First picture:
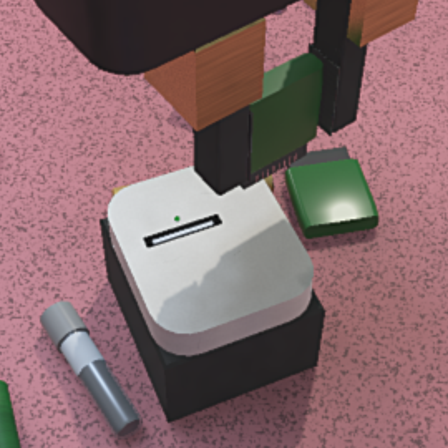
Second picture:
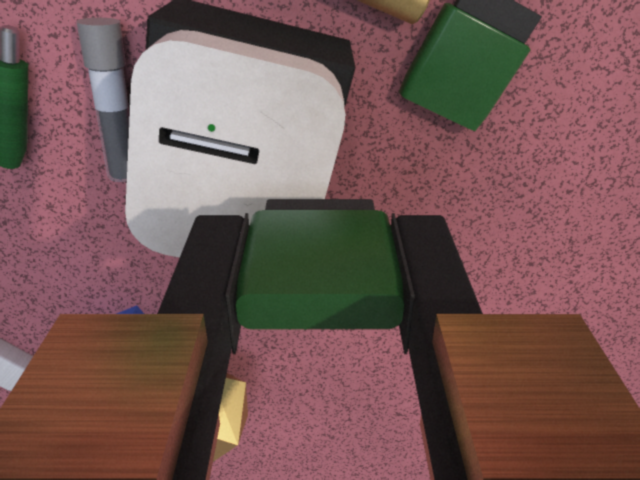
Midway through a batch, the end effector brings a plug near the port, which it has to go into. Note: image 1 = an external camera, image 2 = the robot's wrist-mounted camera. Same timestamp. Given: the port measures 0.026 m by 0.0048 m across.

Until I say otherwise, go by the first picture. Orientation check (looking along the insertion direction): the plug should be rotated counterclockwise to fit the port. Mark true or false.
False

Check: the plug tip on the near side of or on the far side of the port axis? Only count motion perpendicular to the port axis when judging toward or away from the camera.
Far side

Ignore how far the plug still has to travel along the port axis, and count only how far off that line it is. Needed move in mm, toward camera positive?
11.1 mm

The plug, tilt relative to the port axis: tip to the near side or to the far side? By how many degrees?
0 degrees
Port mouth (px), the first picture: [183, 230]
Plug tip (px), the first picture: [271, 168]
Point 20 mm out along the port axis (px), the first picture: [181, 190]
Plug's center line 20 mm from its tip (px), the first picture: [274, 124]
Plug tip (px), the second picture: [320, 206]
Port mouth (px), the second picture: [209, 146]
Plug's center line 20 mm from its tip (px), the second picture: [320, 252]
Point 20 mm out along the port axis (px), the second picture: [193, 179]
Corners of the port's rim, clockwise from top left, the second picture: [159, 126], [260, 148], [257, 164], [158, 143]
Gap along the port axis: 18.0 mm
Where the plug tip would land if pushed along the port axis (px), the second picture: [320, 174]
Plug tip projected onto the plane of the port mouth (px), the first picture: [269, 205]

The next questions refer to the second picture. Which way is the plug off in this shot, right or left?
It's off to the right.

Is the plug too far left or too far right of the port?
right
